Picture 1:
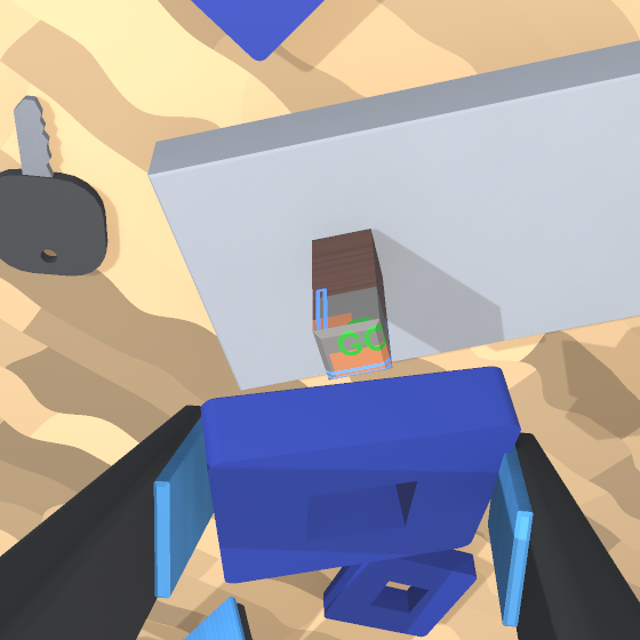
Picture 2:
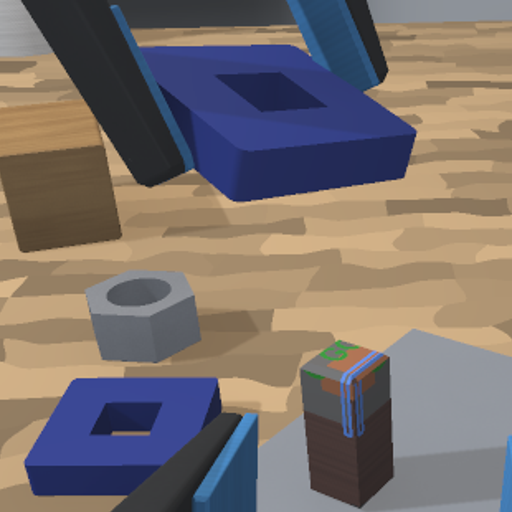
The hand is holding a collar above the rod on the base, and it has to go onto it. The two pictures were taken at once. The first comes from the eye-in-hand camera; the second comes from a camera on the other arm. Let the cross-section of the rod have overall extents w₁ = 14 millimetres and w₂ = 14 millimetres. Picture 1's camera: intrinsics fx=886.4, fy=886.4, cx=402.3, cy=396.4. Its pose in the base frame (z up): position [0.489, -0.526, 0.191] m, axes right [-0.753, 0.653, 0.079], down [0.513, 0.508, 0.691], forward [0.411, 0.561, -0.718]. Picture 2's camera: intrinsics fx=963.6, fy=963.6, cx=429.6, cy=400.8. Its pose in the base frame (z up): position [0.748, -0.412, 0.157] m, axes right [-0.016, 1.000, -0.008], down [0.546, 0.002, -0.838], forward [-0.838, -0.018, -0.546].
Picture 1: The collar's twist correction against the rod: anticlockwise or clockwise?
The twist correction is anticlockwise.
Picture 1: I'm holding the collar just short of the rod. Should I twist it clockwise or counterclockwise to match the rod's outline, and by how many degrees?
Counterclockwise, 14.6 degrees.
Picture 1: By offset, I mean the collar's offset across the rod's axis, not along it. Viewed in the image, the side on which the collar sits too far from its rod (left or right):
Left
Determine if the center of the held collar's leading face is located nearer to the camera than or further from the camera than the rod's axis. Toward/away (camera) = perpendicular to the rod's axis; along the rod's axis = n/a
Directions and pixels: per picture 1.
Nearer
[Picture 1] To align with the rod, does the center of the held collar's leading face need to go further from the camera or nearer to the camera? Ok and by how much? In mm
Further, 17.9 mm
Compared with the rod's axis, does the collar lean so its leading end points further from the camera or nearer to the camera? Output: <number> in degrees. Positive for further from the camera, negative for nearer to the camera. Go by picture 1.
-14.7
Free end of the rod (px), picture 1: (353, 354)
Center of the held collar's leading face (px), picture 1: (348, 455)
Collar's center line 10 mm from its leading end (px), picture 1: (359, 512)
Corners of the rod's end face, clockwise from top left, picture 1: (320, 339), (375, 328), (385, 368), (333, 378)
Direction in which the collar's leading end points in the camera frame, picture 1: [-0.21, -0.84, 0.51]
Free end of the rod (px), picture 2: (344, 357)
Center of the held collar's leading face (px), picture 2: (262, 139)
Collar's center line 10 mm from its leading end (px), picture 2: (271, 91)
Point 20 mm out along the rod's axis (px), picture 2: (338, 273)
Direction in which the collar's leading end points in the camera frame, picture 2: [-0.27, 0.77, 0.58]
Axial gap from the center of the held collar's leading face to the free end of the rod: 44.6 mm
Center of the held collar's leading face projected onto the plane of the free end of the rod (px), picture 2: (283, 334)
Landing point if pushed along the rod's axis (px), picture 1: (340, 285)
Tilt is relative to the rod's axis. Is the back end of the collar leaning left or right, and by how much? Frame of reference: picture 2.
Right, 15.2°
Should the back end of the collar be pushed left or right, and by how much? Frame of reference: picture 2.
Left, 15.2°
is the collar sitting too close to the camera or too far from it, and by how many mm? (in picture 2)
too far from the camera, 12.5 mm
